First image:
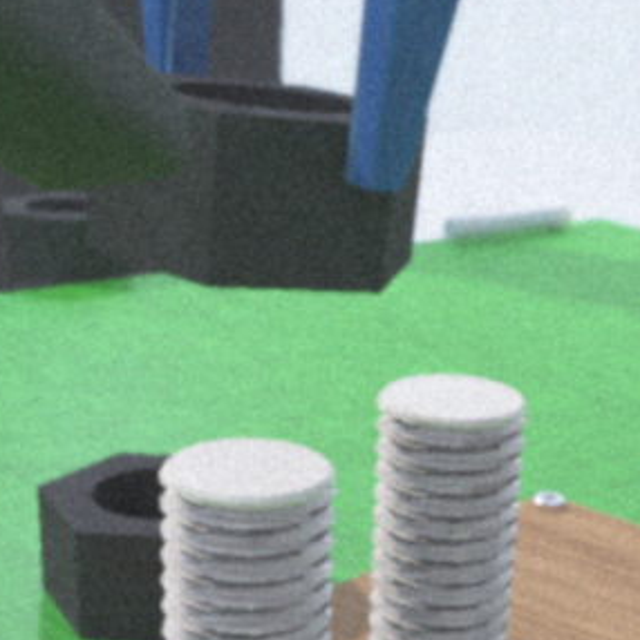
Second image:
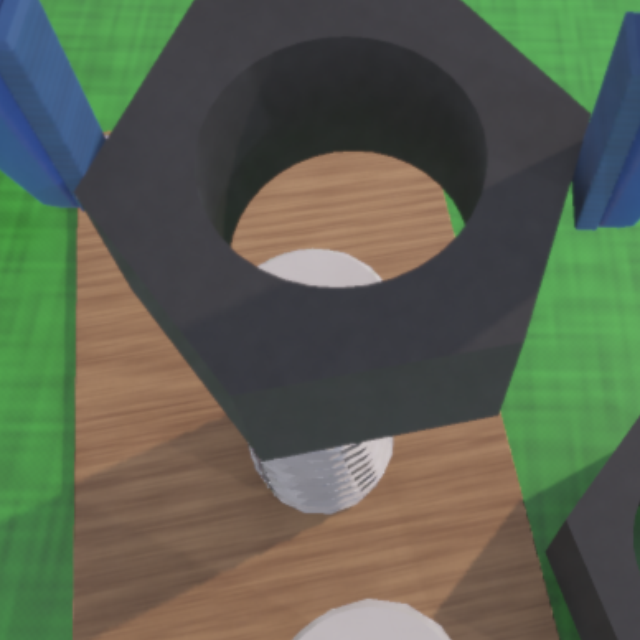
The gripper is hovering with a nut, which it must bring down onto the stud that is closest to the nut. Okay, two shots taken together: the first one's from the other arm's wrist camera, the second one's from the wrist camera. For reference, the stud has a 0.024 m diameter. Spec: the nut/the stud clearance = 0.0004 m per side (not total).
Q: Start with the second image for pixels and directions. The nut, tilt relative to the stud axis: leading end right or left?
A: right

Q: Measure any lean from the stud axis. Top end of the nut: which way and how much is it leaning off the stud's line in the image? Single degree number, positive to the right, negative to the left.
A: -2°

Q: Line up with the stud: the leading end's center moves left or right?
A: left

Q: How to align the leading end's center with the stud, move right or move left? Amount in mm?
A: 5 mm left

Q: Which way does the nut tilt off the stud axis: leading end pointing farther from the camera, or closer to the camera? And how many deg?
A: 4° farther

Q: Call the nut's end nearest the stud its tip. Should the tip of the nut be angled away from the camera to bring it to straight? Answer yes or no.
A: no

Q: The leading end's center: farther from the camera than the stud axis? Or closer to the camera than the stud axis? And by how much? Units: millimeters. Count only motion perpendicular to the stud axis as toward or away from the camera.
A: 5 mm closer

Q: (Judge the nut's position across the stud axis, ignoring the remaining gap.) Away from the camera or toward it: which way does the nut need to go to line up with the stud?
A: away
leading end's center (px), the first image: (254, 255)
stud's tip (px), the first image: (248, 466)
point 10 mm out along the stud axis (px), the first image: (249, 395)
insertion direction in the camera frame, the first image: [-0.06, 0.91, 0.40]
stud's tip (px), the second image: (309, 324)
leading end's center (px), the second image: (350, 253)
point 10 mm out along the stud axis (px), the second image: (305, 288)
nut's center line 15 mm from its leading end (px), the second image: (344, 182)
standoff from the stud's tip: 27 mm
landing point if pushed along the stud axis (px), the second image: (353, 358)
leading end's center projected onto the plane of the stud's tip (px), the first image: (253, 447)
